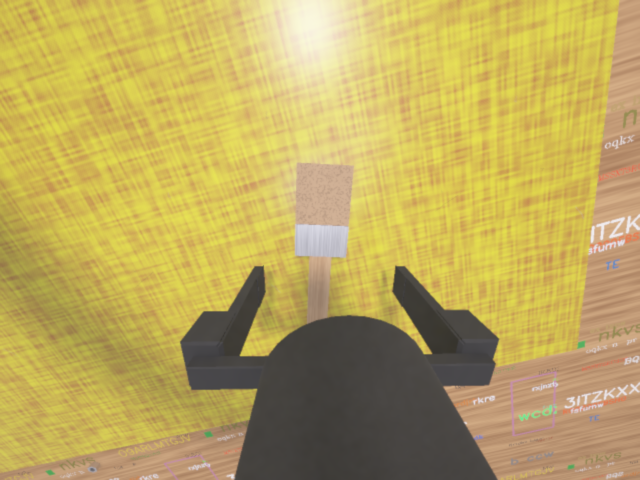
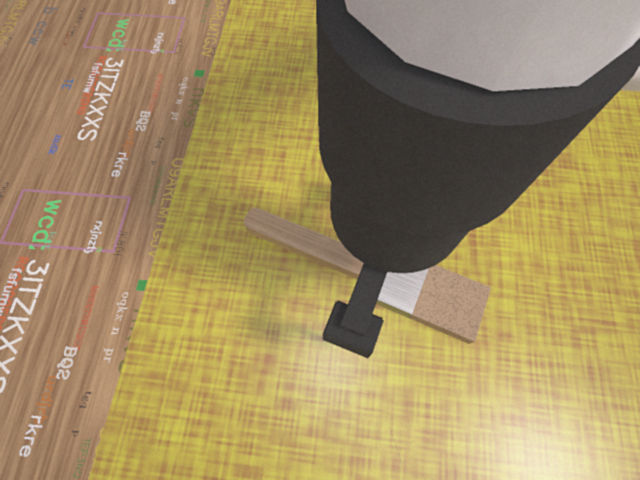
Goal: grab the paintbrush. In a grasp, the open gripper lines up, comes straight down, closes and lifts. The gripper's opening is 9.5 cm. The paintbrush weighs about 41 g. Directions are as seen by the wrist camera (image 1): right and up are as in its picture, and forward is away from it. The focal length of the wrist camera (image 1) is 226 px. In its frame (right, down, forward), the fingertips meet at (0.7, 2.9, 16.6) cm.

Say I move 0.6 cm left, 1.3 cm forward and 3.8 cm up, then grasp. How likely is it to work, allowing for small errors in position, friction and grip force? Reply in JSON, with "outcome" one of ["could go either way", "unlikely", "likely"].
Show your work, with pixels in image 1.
Open fingertips: (260, 228) and (380, 228)
Their height above the table: 0.9 cm
Way in: clear.
The fingers overlap it by 0.4 cm from their tips.
Width at the pads: 4.1 cm
Once gripped, the pads press on it head-on.
Weight: about 41 g
Center of mass: (320, 258), 2.8 cm horizontally from the middle of where it's gripped
The pads can hold that.
Answer: {"outcome": "likely"}
